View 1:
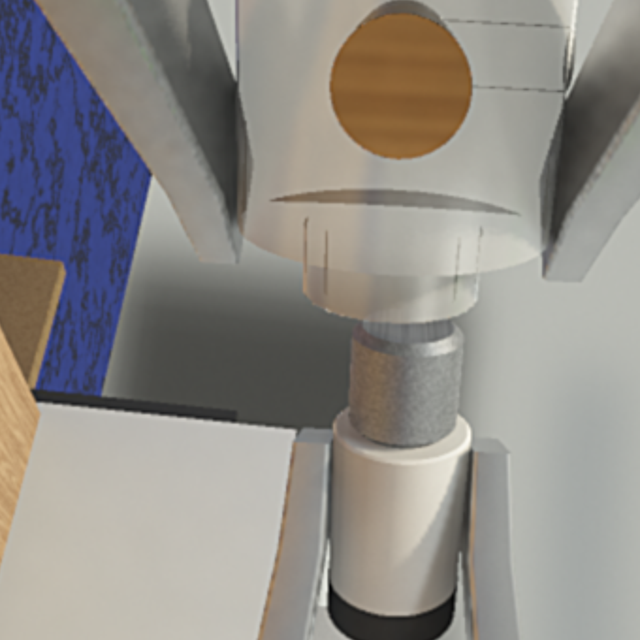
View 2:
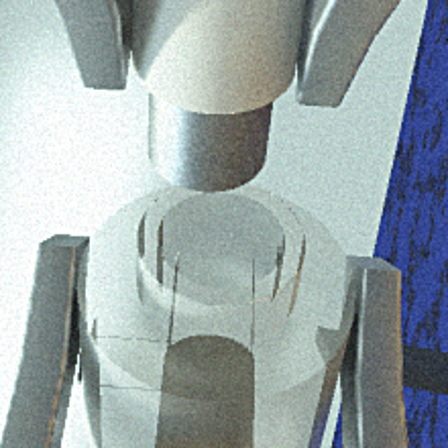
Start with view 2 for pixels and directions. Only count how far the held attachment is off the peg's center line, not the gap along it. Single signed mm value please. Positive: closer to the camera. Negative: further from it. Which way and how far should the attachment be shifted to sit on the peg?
-11.0
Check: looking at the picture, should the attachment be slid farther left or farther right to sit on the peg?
Farther left
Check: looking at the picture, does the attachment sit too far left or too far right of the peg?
Too far right
